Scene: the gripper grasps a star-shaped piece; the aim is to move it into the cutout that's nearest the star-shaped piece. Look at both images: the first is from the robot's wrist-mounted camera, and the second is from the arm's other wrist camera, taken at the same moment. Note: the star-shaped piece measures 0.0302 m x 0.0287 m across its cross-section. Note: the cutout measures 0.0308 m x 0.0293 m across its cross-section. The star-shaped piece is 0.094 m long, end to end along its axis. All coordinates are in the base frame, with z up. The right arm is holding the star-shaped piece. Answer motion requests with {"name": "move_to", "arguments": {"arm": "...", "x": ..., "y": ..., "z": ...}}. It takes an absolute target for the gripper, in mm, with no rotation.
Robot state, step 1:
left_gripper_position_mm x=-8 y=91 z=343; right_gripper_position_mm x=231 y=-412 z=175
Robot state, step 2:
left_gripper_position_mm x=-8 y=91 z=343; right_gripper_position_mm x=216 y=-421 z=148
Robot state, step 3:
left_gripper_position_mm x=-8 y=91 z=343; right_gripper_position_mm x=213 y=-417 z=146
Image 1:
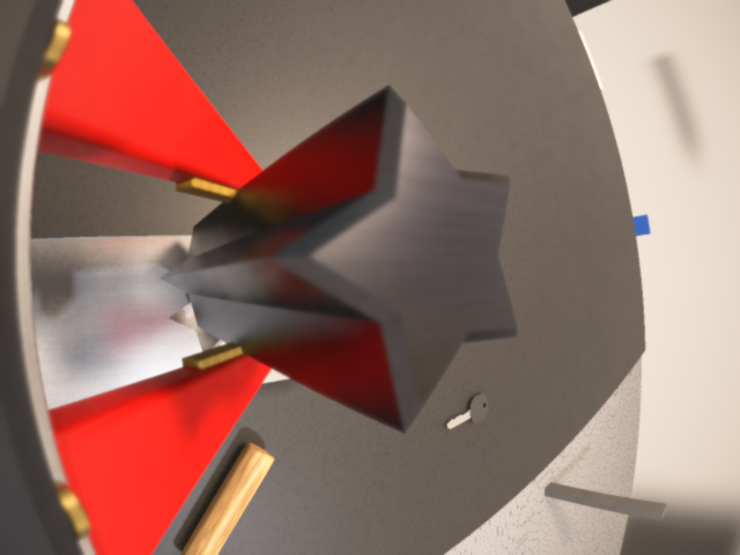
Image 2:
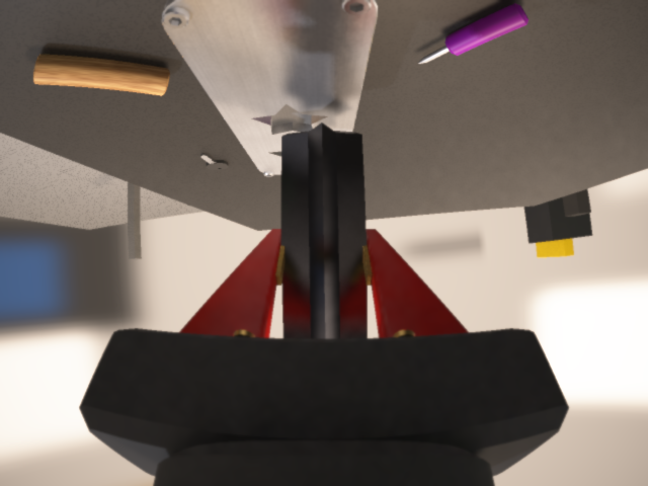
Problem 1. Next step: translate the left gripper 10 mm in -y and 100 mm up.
{"name": "move_to", "arguments": {"arm": "left", "x": -8, "y": 81, "z": 443}}
